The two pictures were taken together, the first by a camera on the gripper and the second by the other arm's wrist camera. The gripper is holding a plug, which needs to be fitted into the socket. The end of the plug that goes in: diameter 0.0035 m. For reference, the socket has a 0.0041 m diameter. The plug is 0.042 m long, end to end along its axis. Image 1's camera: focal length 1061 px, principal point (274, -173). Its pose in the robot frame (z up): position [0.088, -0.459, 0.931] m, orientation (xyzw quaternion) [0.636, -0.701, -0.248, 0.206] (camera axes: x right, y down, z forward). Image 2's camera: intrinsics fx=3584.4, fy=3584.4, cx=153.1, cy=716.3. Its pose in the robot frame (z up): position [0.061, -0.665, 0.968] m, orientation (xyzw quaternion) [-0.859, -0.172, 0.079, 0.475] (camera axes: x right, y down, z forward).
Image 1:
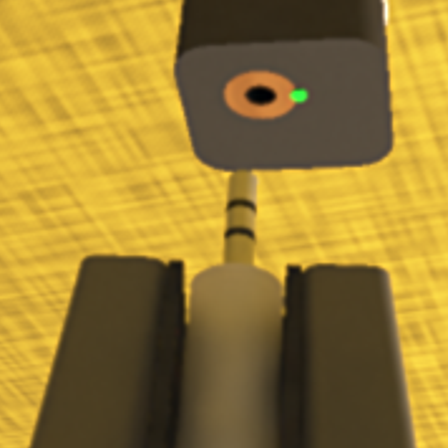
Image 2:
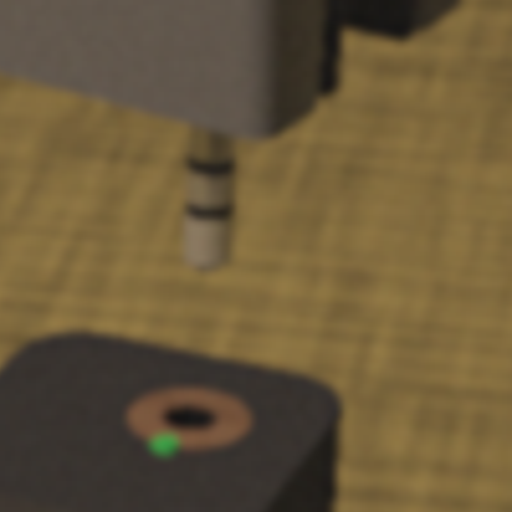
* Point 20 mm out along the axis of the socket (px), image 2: (199, 169)
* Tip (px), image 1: (243, 175)
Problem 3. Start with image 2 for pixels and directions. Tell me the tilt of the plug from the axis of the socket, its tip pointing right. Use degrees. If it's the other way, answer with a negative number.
0.0
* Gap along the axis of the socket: 11.9 mm
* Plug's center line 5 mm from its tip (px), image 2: (210, 200)
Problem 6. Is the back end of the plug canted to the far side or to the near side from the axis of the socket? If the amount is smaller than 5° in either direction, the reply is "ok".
ok
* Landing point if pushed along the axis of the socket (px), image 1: (247, 94)
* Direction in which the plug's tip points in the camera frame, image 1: [0.03, -0.61, 0.79]
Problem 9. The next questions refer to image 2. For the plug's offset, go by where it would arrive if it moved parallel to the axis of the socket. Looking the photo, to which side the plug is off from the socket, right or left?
Right
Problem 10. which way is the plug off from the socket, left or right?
right
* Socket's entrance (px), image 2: (189, 418)
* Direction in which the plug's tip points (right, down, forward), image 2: [-0.03, 0.84, 0.54]
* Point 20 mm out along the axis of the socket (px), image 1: (254, 239)
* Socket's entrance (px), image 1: (260, 95)
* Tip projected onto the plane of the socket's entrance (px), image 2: (202, 410)
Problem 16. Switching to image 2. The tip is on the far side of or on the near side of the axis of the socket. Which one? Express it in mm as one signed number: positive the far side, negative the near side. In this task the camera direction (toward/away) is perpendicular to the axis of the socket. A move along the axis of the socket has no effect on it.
1.4
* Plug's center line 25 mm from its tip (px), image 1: (230, 393)
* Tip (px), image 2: (207, 264)
